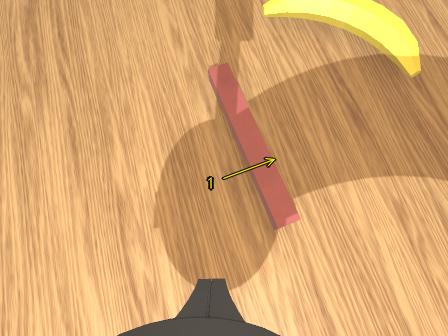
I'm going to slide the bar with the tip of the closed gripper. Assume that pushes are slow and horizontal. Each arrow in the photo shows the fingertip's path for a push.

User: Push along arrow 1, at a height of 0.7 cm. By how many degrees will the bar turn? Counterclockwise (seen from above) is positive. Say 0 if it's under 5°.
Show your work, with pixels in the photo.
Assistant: The push goes from (223, 178) to (274, 159).
In the photo, it goes mostly right.
The center of mass is at (249, 141).
The push's line passes below the center of mass.
Pushing right, below the center of mass, turns it counterclockwise.
Answer: 22
